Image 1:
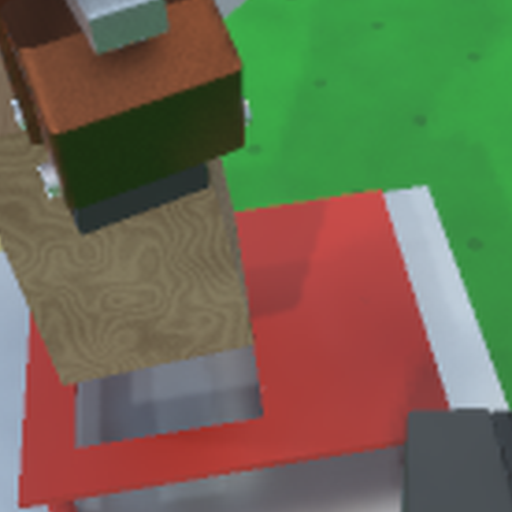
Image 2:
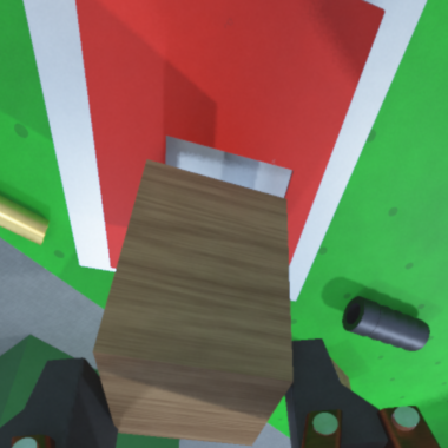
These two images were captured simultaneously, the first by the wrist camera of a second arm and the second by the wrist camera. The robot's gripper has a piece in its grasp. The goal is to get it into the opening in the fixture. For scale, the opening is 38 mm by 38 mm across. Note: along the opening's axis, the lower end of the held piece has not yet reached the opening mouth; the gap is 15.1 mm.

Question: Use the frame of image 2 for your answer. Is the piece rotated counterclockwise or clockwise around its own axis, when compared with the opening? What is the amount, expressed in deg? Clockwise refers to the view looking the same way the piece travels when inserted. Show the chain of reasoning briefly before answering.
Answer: Across its leading end, its midline runs from [149, 225] to [269, 253]
Matched to the opening, that would run from [149, 224] to [269, 254]
So it's rolled about 0°
=> 0°
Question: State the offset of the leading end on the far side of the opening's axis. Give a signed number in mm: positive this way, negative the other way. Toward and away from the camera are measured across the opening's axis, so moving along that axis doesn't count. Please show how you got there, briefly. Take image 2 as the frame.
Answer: Image 2: leading end at [211, 240], opening at [222, 215]
Image 1: leading end at [155, 293], opening at [164, 353]
Let g be the gap along the axis, d the offset away from image 2's camera, and s the offset to the right in image 2
s ≈ -3.8 mm
In image 2 it looks 6.7 mm out along the axis: 0.51 g + 0.86 d + 0.02 s = 6.7
In image 1 it looks 12.2 mm out along the axis: 0.61 g - 0.01 d - 0.79 s = 12.2
Solving: g = 15.1 mm, d = -1.1 mm
=> -1.1
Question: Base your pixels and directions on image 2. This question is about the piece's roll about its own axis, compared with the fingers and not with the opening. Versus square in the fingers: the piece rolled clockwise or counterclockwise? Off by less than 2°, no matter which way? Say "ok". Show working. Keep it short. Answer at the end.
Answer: Across its leading end, its midline runs from [149, 225] to [269, 253]
Square in the fingers, that would run from [152, 241] to [271, 238]
So it's rolled about 17° clockwise
=> clockwise
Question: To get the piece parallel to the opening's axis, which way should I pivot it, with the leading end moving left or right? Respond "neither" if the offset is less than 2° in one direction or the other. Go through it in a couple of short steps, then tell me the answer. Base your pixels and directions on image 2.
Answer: Leading end at [211, 240]
50 mm back along its center line: [196, 374]
If it were straight, that would be at [211, 368]
The difference has a component of 15.5 px left
At about 4.14 px/mm, that's 15.5 / 4.14 = 3.7 mm
Its back end leans asin(3.7 / 50) = 4° that way, so its leading end points right
=> left
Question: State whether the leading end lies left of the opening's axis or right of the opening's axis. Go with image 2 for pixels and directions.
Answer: left
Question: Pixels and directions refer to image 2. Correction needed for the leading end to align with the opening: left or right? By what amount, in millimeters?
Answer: 3.8 mm right
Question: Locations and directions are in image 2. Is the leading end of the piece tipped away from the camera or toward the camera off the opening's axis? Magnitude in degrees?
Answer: 4° toward
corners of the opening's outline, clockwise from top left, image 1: [76, 298], [242, 272], [264, 417], [73, 448]
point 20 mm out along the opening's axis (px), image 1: [150, 293]
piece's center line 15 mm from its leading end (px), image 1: [138, 241]
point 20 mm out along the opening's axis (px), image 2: [223, 253]
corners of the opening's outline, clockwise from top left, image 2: [165, 135], [293, 170], [262, 272], [163, 253]
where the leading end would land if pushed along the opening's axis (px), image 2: [211, 211]
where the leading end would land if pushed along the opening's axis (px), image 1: [165, 338]
